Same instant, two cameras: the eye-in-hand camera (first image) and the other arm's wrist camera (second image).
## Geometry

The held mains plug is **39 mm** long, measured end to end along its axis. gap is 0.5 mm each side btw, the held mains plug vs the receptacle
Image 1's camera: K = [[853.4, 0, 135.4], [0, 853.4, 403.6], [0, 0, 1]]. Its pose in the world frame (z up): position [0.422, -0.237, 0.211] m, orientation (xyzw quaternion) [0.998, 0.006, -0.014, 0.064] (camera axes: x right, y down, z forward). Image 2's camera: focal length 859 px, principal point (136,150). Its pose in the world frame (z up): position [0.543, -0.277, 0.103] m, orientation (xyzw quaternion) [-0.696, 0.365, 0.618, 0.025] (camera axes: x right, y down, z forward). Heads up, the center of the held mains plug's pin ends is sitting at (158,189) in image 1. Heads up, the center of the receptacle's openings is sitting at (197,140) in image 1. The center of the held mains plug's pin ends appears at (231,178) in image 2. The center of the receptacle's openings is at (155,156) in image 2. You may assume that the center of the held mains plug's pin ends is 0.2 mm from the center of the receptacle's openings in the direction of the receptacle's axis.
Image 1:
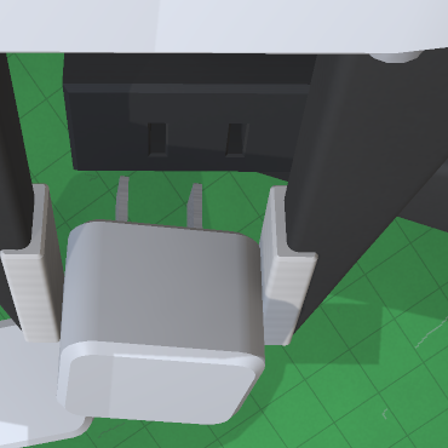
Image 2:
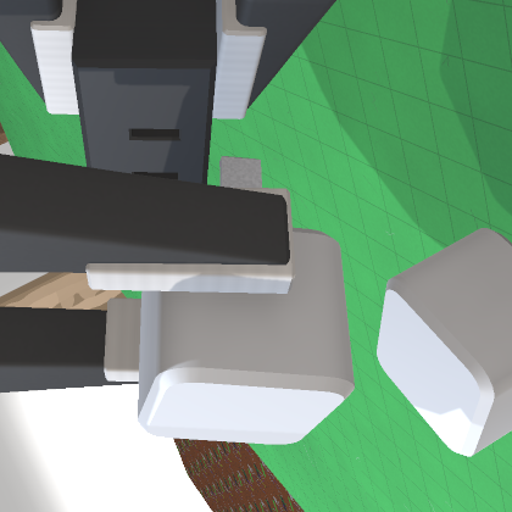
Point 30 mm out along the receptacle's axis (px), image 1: (198,303)
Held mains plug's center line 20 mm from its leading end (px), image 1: (157,288)
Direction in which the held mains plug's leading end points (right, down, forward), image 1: [0.02, -0.92, 0.39]
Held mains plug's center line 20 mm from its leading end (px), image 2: (235,291)
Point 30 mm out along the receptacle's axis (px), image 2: (150,337)
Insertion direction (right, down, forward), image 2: [0.03, -0.84, 0.54]
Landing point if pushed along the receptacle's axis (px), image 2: (231,178)
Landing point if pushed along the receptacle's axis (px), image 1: (158,188)
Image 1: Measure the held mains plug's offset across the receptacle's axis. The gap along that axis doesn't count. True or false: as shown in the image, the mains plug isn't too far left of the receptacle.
False
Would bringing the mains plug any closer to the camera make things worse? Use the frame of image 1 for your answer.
No
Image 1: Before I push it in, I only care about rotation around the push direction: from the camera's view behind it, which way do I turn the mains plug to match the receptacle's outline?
Counterclockwise
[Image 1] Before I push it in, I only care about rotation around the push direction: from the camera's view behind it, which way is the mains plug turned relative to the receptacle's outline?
Clockwise
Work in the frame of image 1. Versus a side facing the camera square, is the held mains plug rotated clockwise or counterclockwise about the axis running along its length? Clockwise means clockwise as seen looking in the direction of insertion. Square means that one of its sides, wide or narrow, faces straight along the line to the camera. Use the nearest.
Clockwise
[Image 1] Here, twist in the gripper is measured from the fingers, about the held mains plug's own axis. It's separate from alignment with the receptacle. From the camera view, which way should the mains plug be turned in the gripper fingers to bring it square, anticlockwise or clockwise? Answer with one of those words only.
anticlockwise
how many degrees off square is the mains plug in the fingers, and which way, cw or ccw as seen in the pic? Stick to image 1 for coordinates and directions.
8.2° cw
